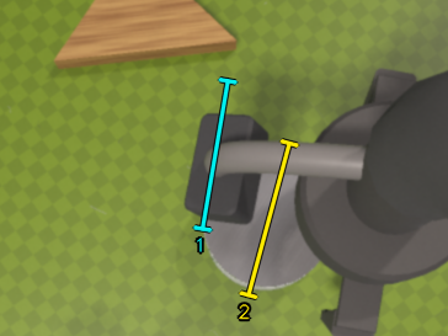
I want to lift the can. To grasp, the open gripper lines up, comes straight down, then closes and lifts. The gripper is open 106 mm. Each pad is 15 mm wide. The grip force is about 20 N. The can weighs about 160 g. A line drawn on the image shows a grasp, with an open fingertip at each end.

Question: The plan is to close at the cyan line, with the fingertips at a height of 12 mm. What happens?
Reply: A finger hits the can on the way in.
